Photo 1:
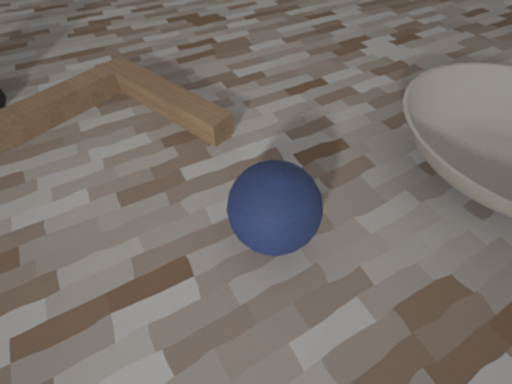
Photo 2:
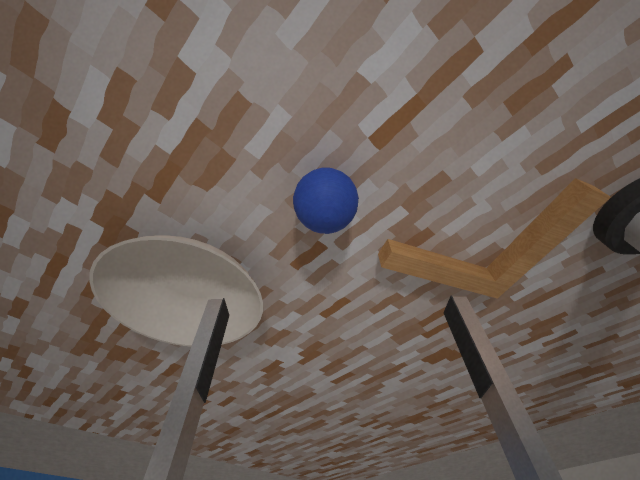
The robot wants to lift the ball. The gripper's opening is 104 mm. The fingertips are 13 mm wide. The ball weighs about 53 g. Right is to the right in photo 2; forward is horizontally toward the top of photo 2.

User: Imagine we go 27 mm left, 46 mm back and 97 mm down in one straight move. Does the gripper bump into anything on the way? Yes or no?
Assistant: No
